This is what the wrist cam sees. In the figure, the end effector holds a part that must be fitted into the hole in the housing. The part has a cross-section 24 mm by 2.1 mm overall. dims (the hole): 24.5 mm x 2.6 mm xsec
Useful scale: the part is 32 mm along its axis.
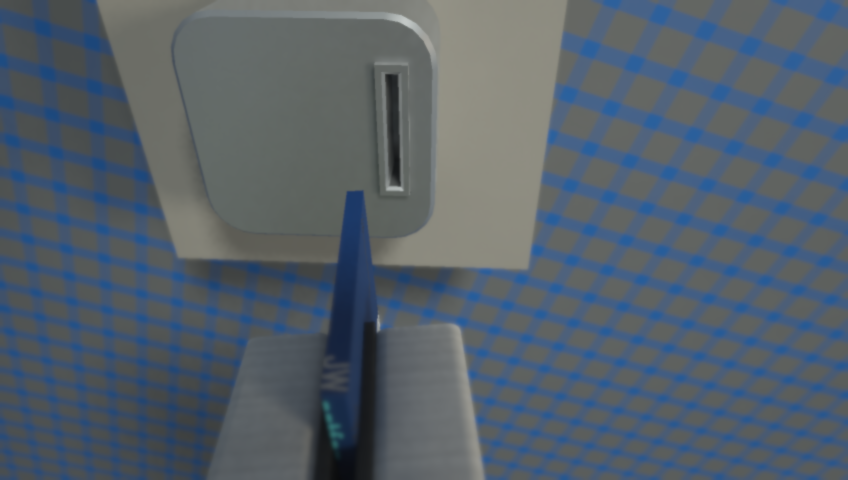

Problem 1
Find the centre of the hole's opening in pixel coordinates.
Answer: (393, 135)

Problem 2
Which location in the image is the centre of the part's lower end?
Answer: (365, 265)

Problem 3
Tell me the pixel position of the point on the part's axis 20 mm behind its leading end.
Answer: (358, 378)

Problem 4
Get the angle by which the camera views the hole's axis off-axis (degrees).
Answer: 24

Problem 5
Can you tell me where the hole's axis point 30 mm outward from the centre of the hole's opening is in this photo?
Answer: (375, 212)

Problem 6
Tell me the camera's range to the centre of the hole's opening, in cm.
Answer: 11.0 cm

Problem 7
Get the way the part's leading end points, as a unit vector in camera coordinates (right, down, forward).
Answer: [-0.05, -0.56, 0.83]

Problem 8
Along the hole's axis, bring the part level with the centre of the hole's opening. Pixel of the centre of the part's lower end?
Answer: (393, 139)

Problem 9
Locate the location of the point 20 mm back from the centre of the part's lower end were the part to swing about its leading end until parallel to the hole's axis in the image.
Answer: (339, 378)

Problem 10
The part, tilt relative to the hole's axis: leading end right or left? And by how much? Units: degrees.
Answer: 6 degrees left

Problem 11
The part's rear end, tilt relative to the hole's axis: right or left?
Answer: right

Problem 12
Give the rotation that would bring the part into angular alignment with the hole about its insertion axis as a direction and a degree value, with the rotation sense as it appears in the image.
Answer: clockwise 3 deg

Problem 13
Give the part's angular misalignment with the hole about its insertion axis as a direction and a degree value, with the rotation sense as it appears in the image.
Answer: anticlockwise 3 deg

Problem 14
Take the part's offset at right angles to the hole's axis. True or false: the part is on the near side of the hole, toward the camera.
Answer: False

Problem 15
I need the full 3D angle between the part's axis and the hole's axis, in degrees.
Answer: 6
